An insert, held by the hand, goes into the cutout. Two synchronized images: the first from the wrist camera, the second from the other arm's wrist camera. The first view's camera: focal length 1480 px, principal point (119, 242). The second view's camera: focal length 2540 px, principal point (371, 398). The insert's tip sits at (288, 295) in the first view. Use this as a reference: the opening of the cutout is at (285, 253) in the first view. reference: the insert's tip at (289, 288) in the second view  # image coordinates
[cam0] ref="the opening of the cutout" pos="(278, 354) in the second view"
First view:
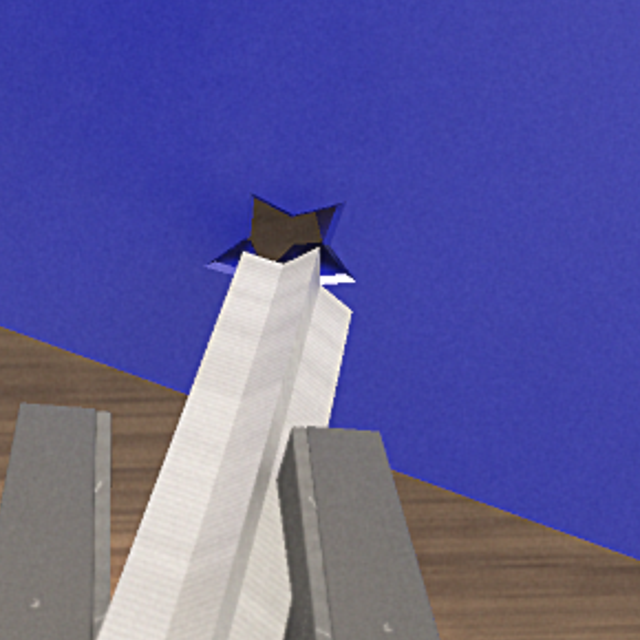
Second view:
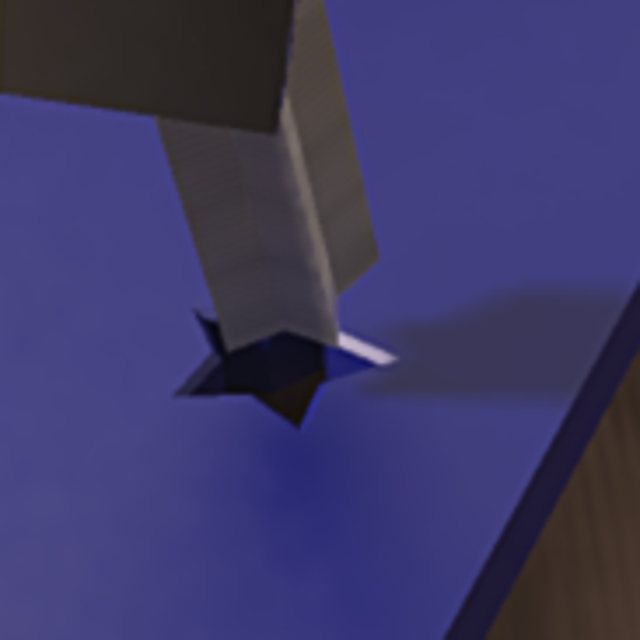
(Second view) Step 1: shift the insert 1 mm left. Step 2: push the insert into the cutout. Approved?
No. Swing the insert's rear end 7.0° right and 14.6° to the far side, pivoting on its tip. Turn it 18.7° clockwise, as seen from its rear end. Then make that move, and slide it straight in.
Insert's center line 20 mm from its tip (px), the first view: (247, 431)
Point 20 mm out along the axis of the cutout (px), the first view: (317, 409)
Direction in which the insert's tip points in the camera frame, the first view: [0.24, -0.43, 0.87]
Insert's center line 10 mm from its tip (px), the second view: (258, 172)
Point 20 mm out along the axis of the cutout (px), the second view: (257, 47)
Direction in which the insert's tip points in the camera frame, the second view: [0.13, 0.55, 0.83]
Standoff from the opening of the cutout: 5 mm
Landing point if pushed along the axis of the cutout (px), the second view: (293, 356)
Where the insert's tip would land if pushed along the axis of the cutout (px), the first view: (281, 262)
